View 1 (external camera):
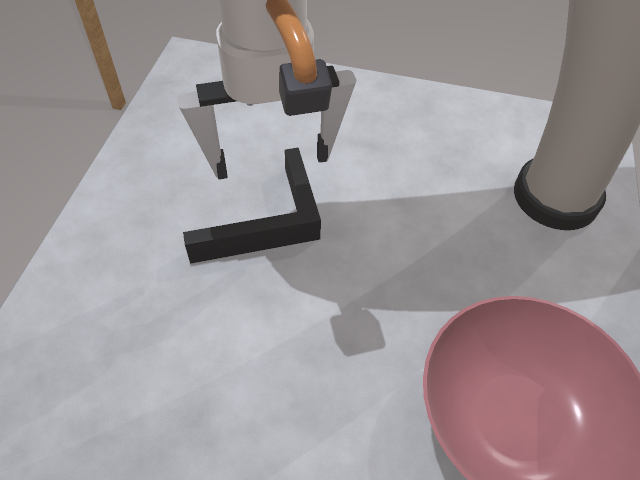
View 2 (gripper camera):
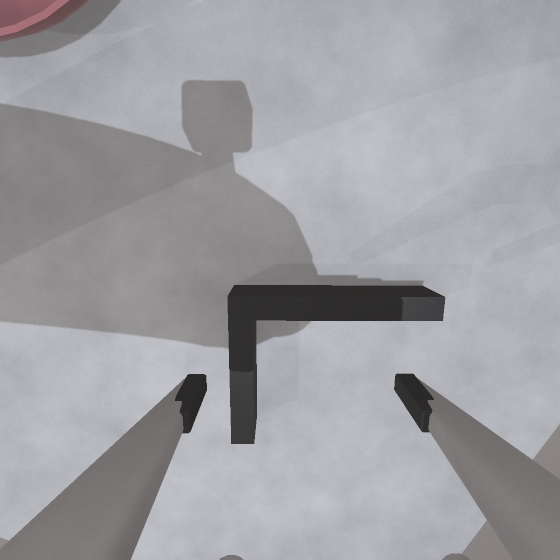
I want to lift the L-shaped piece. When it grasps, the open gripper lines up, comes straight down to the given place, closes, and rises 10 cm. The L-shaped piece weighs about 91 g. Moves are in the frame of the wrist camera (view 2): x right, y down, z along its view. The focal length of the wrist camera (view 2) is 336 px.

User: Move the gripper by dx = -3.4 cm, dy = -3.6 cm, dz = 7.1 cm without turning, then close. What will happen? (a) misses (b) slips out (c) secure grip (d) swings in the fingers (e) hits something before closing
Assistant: e

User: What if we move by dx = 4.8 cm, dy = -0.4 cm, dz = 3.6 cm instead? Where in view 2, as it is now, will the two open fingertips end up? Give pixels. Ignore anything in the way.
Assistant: (311, 354) and (461, 354)

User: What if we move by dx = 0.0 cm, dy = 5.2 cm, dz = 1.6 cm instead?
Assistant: (214, 480) and (382, 479)

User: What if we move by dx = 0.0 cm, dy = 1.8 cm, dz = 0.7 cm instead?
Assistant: (210, 417) and (388, 416)
